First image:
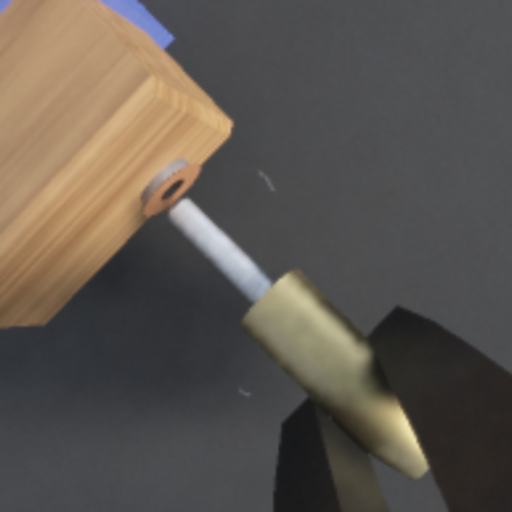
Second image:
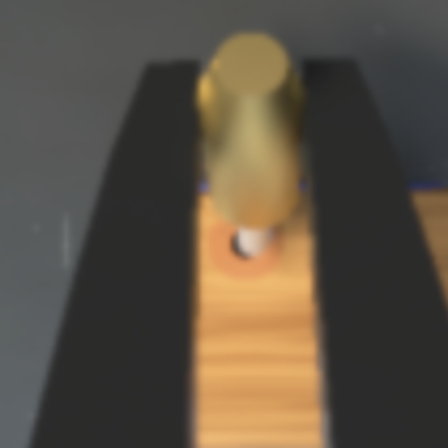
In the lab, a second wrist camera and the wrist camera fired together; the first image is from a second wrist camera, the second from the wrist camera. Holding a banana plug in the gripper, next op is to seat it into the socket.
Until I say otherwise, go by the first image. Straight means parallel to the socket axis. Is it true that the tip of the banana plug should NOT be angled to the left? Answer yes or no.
yes
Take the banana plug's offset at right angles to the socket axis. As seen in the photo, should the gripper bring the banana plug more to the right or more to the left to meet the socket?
It should bring it more to the right.
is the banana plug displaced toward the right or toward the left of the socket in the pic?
toward the left
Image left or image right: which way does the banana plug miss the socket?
Image left
